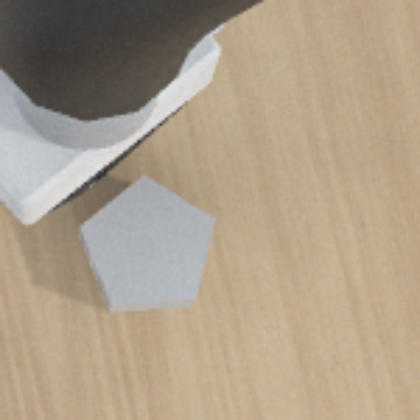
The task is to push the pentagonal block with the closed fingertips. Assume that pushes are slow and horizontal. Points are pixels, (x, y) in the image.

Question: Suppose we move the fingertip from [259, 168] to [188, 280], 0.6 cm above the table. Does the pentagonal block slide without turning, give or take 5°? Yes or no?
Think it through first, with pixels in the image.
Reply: In the image, it goes mostly down.
The center of mass is at [147, 249].
The push's line passes right of the center of mass.
Pushing down, right of the center of mass, turns it clockwise.
Answer: No
